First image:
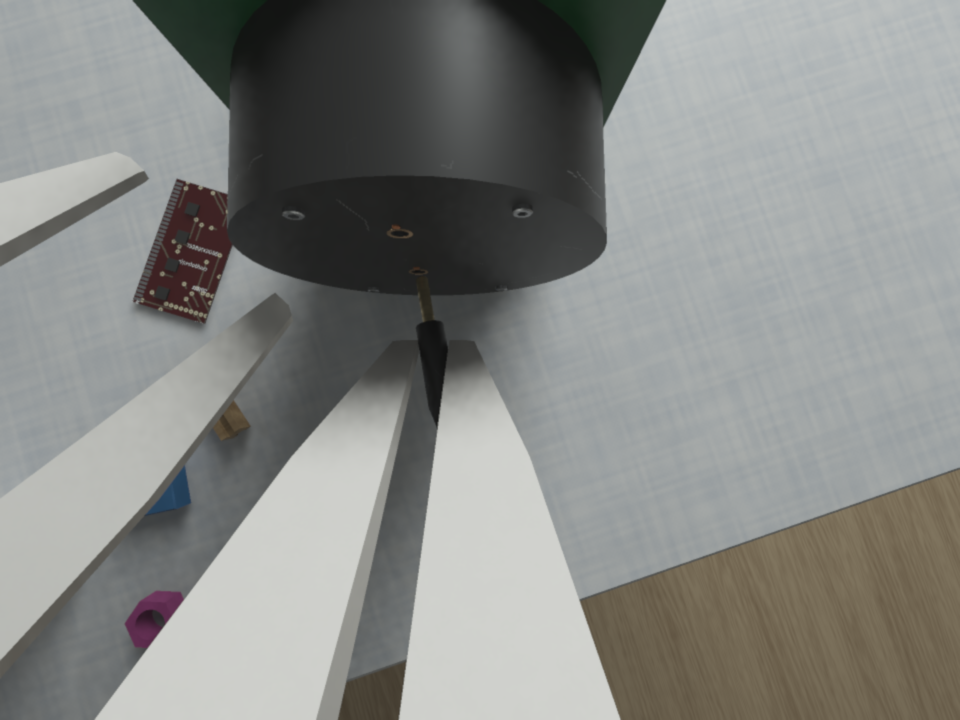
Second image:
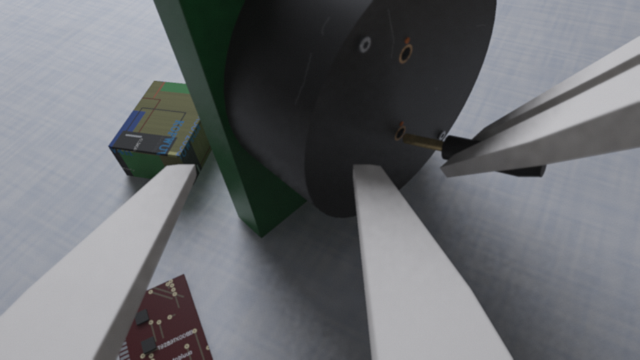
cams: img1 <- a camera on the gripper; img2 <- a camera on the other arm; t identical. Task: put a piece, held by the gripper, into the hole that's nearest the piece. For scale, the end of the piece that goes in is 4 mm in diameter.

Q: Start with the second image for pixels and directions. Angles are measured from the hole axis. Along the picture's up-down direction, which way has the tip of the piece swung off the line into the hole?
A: Downward
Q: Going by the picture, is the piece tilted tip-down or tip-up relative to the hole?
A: tip-down
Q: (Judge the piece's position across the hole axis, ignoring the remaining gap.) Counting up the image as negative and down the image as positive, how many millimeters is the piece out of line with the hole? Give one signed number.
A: +0.8 mm
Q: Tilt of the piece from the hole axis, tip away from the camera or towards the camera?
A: away
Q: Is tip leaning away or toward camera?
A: away
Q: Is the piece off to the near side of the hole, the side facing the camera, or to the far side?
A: far
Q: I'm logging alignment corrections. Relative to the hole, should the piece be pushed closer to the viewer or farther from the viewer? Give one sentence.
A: It should be pushed closer to the viewer.
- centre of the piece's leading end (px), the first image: [421, 277]
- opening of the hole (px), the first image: [418, 271]
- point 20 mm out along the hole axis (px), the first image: [418, 331]
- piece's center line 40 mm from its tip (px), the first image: [440, 390]
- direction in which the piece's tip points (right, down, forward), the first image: [-0.19, -0.93, 0.30]
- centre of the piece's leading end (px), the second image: [404, 137]
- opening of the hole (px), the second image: [400, 133]
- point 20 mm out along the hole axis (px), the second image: [442, 159]
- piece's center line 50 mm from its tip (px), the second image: [538, 167]
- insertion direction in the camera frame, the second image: [-0.69, -0.53, 0.49]
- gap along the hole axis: 0.0016 m
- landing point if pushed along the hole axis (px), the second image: [401, 136]
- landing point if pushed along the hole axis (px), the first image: [421, 273]
